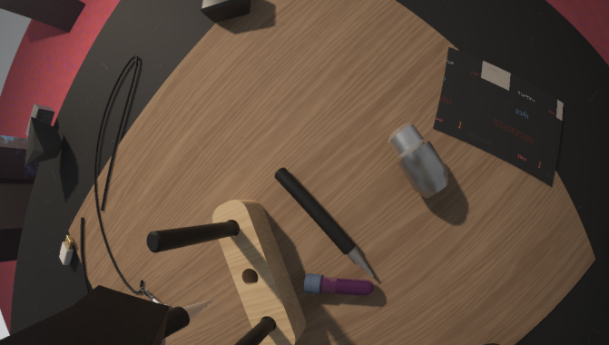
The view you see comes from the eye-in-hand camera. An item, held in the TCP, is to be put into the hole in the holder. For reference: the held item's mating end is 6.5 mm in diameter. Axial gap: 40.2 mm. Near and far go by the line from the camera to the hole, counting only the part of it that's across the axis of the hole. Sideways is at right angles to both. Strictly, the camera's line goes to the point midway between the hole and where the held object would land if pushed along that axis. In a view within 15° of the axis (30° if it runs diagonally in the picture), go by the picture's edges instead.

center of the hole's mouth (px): x=249, y=277
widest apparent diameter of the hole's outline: 18 px
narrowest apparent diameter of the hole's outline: 15 px
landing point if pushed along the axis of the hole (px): x=251, y=278
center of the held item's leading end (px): x=210, y=301
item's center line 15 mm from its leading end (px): x=189, y=312
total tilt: 1.0 degrees
